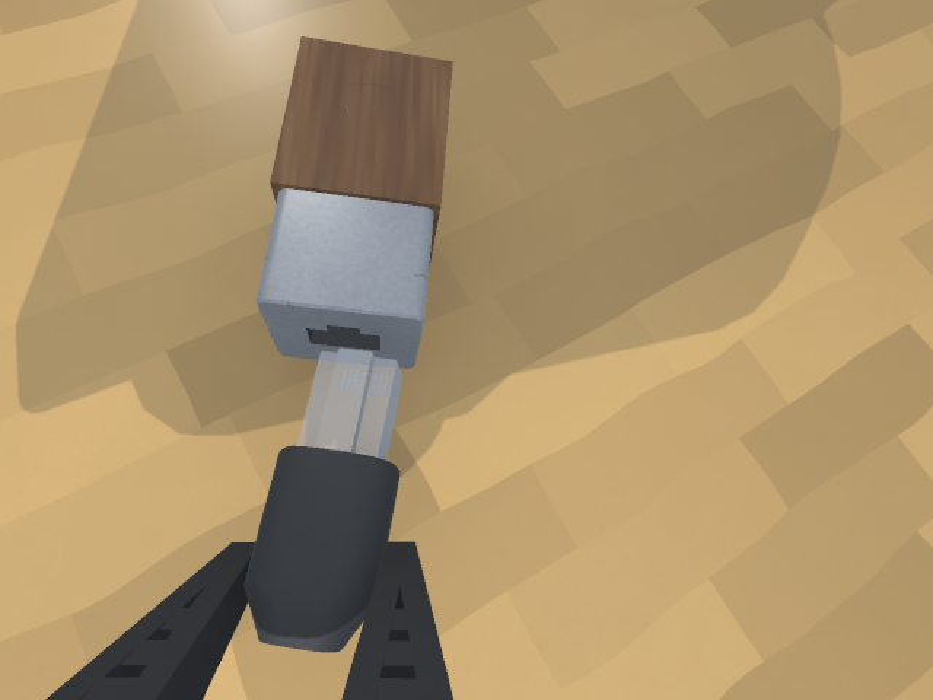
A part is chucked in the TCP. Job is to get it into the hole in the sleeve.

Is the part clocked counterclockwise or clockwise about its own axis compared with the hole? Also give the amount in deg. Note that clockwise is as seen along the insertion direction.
10 deg counterclockwise
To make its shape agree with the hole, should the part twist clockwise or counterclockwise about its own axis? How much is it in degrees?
10 deg clockwise
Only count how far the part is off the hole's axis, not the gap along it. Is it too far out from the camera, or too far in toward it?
Too far in toward the camera, 5.8 mm.
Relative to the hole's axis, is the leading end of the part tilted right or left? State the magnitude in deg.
5 deg right
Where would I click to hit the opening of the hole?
(344, 339)
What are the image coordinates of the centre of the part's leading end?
(363, 362)
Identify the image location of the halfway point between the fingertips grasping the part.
(324, 555)
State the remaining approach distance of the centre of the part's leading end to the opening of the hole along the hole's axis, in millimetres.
5.5 mm
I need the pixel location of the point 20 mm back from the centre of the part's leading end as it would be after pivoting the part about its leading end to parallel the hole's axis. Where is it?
(346, 495)
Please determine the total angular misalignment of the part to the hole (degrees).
5
